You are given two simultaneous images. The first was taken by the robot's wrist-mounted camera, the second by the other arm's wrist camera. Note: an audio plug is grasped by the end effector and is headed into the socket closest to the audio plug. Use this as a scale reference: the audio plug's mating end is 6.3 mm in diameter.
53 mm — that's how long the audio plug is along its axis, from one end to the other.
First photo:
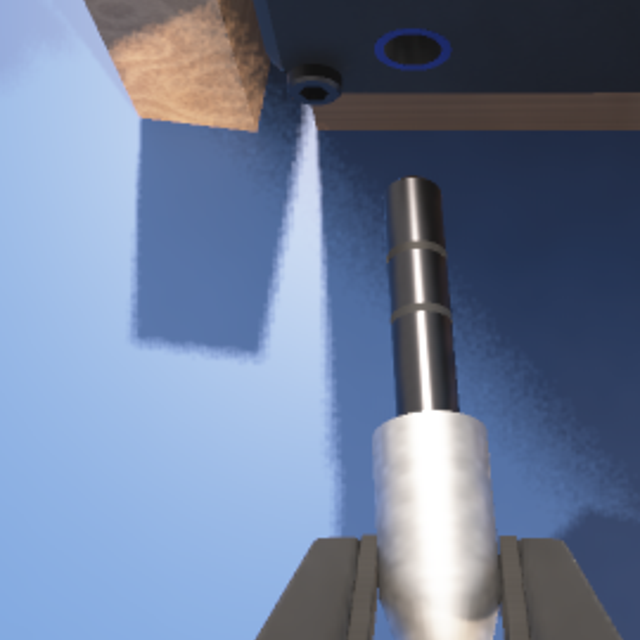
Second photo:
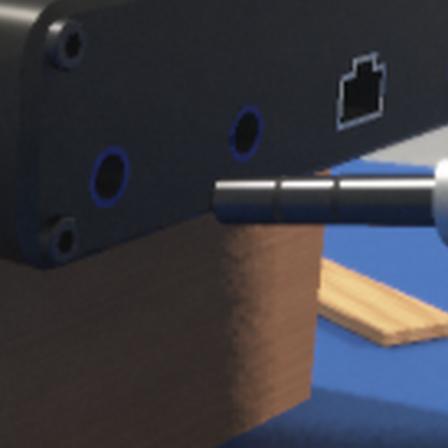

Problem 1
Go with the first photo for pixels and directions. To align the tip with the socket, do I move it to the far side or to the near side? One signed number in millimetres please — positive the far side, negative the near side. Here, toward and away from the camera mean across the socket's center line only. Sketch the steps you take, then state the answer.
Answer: The first photo: tip at [411, 188], socket at [412, 49]
The second photo: tip at [219, 200], socket at [109, 177]
Let g be the gap along the axis, d the offset away from the first photo's camera, and s the offset to the right in the first photo
s ≈ 0.0 mm
In the first photo it looks 14.6 mm out along the axis: 0.85 g + 0.52 d = 14.6
In the second photo it looks 0.0 mm across the axis (down is positive): 0.96 d - 0.29 s = 0.0
Solving: g = 17.2 mm, d = 0.0 mm
Final answer: 0.0

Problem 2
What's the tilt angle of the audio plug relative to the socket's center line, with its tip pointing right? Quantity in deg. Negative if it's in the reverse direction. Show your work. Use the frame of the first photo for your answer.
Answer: Tip at [411, 188]
30 mm back along its center line: [429, 436]
If it were straight, that would be at [409, 454]
The difference has a component of 19.7 px right
At about 9.91 px/mm, that's 19.7 / 9.91 = 2.0 mm
Its back end leans asin(2.0 / 30) = 4° that way, so its tip points left
Final answer: -4

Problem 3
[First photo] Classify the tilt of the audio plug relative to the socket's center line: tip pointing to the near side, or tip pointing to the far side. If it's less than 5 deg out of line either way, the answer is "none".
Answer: Far side
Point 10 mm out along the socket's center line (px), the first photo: [411, 129]
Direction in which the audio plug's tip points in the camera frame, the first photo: [-0.06, -0.89, 0.44]
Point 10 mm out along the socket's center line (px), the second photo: [172, 190]
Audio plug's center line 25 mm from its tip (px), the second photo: [411, 200]
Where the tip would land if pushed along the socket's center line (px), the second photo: [109, 177]
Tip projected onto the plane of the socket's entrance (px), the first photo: [413, 49]
